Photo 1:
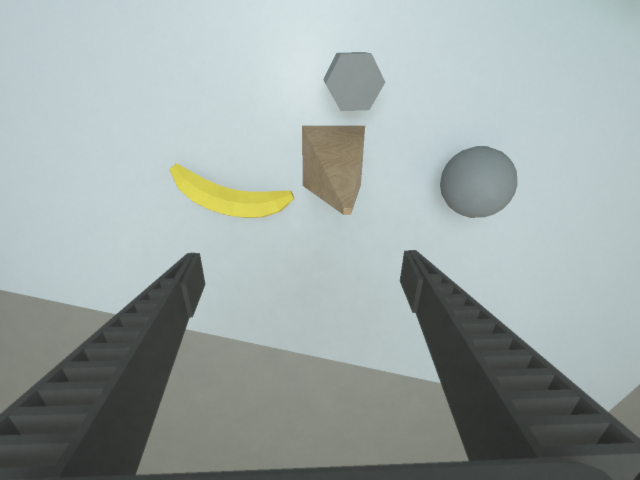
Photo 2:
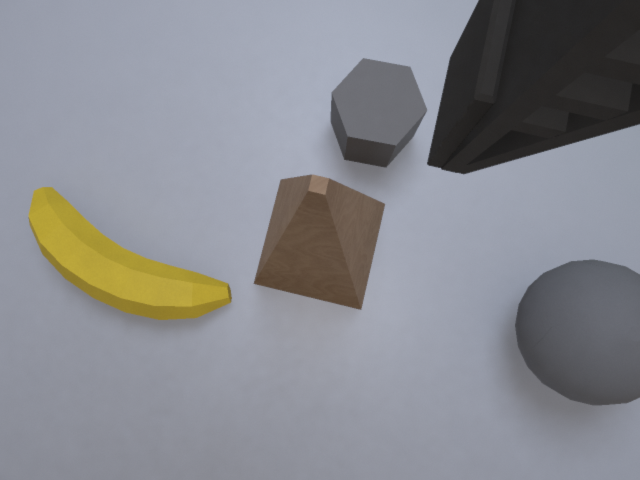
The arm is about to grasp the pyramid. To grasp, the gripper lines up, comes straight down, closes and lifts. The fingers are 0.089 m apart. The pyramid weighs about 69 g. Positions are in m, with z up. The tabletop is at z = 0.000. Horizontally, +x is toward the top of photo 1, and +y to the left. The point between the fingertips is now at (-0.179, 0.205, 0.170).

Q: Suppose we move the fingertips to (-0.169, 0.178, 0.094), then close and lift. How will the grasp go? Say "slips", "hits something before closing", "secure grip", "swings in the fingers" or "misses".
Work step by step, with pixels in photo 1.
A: Open fingertips: (272, 185) and (414, 184)
Their height above the table: 0.094 m
Way in: clear.
The fingers overlap it by 0.018 m from their tips.
Width at the pads: 0.011 m
Once gripped, the pads press on it about 10° from head-on.
Weight: about 69 g
Center of mass: (335, 168), 0.004 m horizontally from the middle of where it's gripped
The pads can hold that.
Answer: secure grip

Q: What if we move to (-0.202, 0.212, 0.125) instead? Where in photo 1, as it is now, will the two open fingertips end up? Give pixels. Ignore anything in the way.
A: (216, 258) and (366, 256)

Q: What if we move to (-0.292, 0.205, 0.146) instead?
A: (239, 390) and (373, 386)

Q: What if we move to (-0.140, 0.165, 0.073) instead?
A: (294, 130) and (432, 130)

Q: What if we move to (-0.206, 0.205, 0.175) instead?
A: (210, 322) and (397, 318)
